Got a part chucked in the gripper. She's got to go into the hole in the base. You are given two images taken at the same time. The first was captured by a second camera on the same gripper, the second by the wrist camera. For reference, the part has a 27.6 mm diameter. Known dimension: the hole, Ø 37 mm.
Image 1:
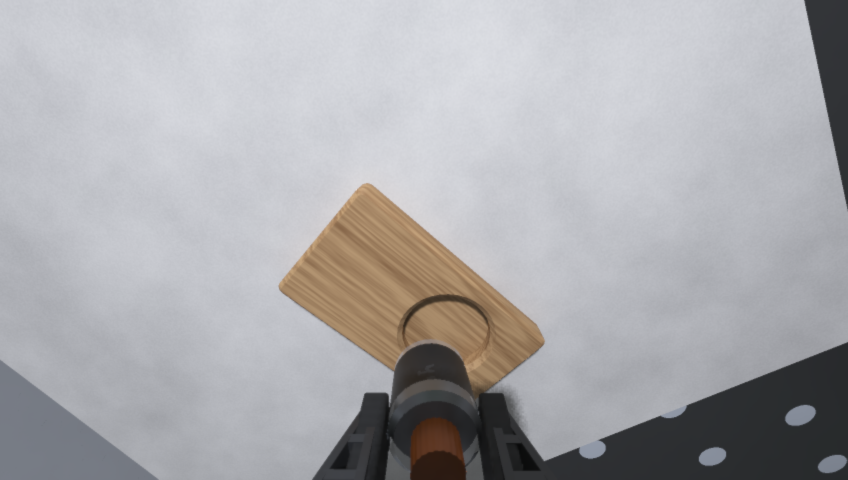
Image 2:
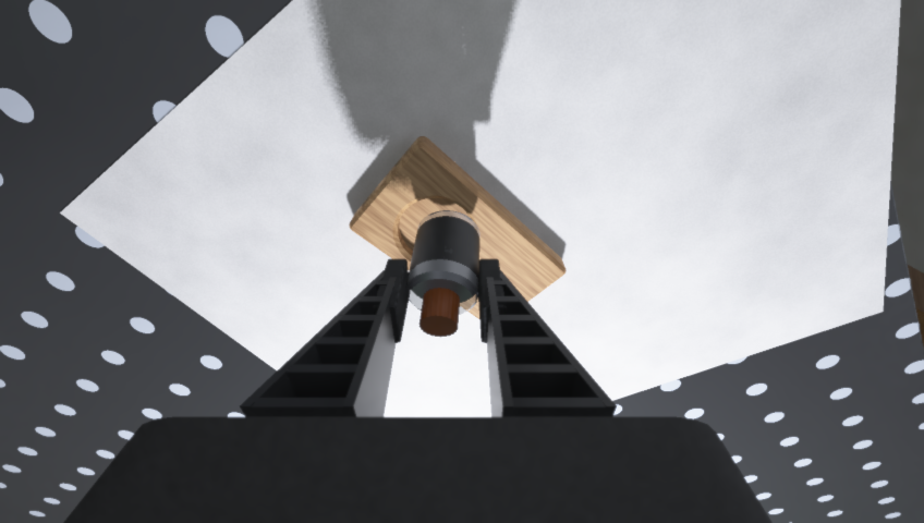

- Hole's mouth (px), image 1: (446, 337)
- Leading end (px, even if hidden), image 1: (429, 370)
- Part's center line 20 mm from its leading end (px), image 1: (432, 401)
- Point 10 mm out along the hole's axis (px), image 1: (447, 353)
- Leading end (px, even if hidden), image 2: (448, 231)
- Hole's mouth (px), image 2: (435, 235)
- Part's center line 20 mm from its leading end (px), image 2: (445, 265)
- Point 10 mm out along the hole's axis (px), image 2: (434, 246)
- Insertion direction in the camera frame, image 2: [0.00, -0.56, 0.83]
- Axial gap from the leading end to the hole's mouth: 10 mm
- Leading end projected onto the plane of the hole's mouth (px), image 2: (449, 221)
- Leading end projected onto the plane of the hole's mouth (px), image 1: (429, 352)

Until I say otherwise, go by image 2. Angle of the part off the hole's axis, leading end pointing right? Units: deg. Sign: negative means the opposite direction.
+1

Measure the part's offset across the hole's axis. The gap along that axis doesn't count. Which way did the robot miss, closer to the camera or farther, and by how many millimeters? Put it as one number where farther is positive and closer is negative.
-8 mm

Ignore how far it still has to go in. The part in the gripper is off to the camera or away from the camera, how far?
To the camera, 8 mm.

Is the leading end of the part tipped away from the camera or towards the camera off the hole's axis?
Towards

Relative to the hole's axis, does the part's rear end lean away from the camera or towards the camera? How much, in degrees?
13° away
